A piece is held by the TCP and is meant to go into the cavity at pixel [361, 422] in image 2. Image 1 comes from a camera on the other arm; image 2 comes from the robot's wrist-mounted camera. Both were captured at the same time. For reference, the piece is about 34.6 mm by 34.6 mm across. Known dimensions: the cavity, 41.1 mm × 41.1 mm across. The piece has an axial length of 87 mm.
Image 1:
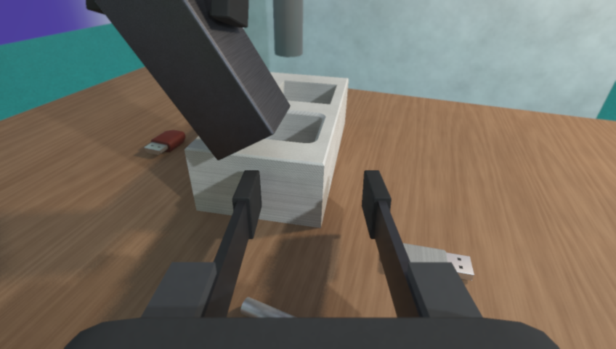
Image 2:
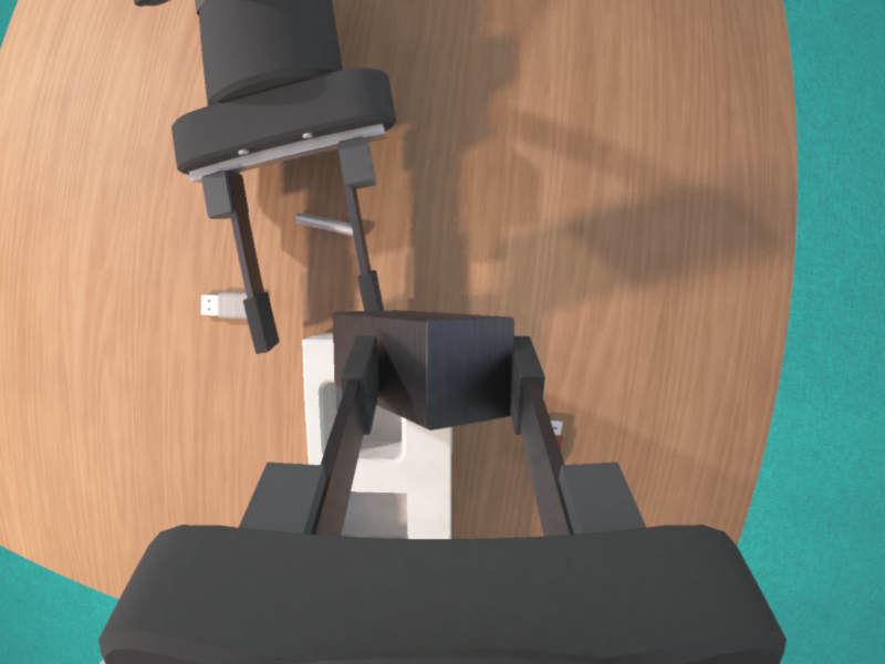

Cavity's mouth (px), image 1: (286, 124)
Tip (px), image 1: (255, 132)
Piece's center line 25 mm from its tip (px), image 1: (226, 89)
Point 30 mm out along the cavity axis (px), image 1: (285, 76)
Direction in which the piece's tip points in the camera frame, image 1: [0.50, 0.78, 0.39]
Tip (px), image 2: (367, 347)
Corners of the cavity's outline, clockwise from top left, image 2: (321, 382), (400, 383), (402, 460), (325, 458)
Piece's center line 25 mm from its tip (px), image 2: (390, 352)
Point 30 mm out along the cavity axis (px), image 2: (351, 439)
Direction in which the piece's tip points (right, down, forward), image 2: [-0.52, -0.06, 0.85]
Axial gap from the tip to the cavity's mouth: 13.0 mm
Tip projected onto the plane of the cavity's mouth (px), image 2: (371, 344)
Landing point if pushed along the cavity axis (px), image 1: (257, 154)
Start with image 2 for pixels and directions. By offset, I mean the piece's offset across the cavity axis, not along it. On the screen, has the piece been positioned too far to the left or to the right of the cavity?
It has been positioned too far to the right.
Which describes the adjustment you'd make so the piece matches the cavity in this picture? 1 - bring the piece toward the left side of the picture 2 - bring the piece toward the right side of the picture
1
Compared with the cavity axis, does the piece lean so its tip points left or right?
Left
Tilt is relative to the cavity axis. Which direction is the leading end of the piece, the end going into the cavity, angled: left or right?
left
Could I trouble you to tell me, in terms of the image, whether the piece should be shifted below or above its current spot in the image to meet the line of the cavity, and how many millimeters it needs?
Below, 40.5 mm
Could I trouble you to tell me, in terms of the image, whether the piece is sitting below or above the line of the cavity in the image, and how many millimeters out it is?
Above, 40.5 mm
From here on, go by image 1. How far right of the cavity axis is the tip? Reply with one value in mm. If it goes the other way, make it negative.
-17.3
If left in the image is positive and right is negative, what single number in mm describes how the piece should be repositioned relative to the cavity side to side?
-17.3 mm
